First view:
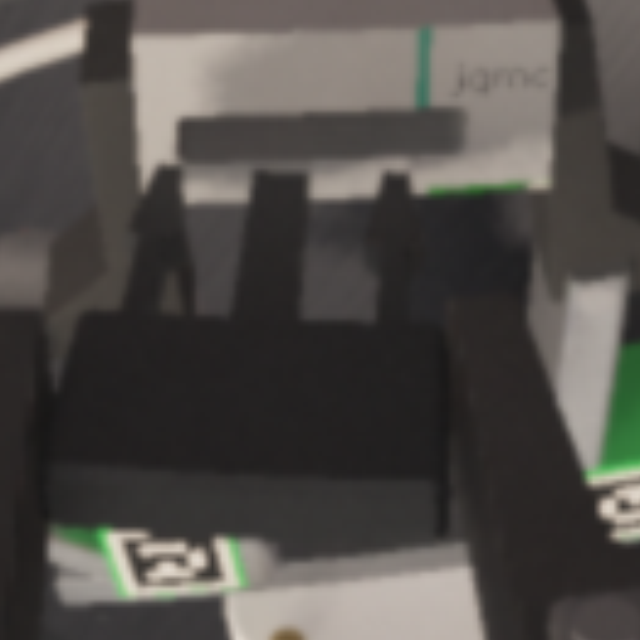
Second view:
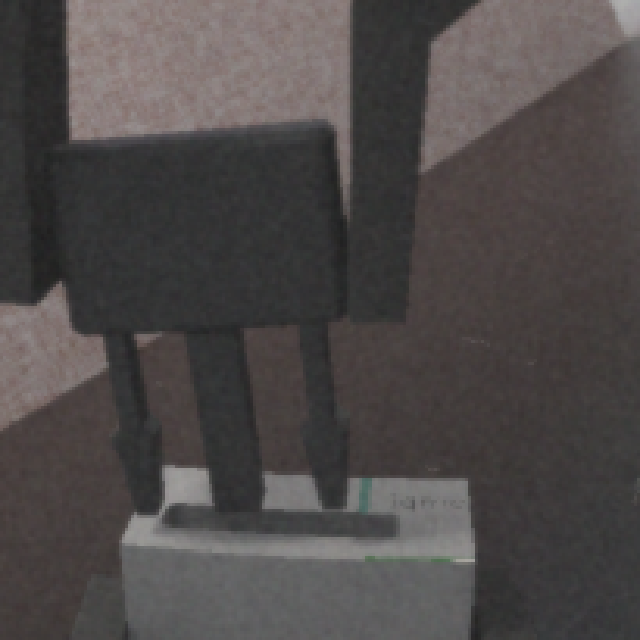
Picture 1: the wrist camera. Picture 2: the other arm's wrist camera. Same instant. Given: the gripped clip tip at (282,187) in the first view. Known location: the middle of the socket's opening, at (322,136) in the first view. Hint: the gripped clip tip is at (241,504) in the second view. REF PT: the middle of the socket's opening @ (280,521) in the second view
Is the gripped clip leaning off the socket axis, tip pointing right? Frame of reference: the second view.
yes
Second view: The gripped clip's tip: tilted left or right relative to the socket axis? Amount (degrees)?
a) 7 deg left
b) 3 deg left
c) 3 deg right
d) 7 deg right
d
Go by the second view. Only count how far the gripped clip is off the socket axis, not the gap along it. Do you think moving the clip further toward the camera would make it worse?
Yes
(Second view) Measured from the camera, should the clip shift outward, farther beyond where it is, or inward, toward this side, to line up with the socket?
Outward
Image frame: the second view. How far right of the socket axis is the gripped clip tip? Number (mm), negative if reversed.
-4.5
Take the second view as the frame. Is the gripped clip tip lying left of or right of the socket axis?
left
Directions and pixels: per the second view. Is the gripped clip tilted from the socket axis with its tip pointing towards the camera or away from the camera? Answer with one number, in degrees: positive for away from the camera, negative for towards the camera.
-1
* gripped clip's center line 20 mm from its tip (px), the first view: (265,319)
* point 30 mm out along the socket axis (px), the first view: (345,333)
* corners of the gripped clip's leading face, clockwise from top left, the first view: (154,163), (410,171), (409,208), (157,200)
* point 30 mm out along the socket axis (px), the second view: (277,288)
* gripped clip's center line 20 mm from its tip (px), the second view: (216,348)
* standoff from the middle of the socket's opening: 4.0 mm
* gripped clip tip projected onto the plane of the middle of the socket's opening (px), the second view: (242,533)
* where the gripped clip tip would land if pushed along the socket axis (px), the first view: (280,164)
